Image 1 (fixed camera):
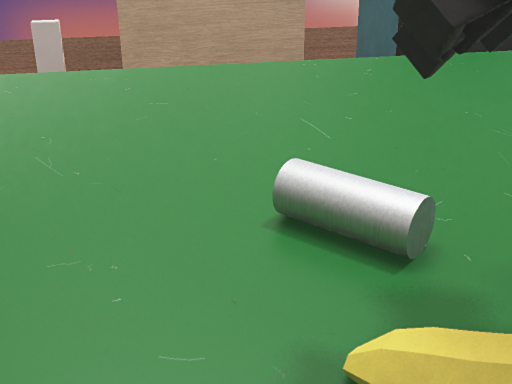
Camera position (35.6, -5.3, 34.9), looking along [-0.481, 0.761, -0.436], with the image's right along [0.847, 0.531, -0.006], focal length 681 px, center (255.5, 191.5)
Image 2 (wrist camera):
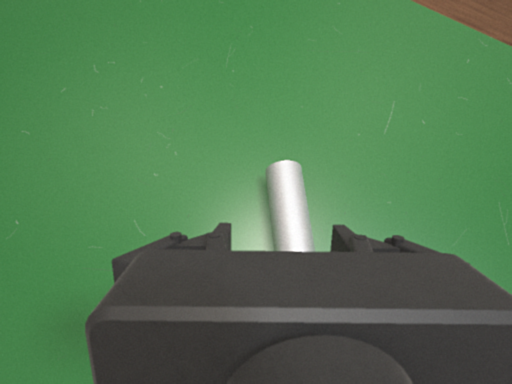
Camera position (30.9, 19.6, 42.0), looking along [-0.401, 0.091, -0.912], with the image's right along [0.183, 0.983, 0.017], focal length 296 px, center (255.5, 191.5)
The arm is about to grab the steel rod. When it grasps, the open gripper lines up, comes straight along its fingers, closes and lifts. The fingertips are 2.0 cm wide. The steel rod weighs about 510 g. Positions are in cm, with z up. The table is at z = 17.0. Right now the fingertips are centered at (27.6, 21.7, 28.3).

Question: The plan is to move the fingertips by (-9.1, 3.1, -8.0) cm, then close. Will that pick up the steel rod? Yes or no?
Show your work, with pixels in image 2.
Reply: Open fingertips: (256, 156) and (311, 157)
Their height above the table: 3.3 cm
Way in: clear.
The fingers overlap it by 0.7 cm from their tips.
They meet a corner or a slope.
That's too steep for friction to hold.
Answer: No

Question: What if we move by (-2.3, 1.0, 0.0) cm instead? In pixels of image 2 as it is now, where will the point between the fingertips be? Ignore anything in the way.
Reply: (289, 196)

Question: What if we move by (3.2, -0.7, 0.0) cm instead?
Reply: (281, 317)
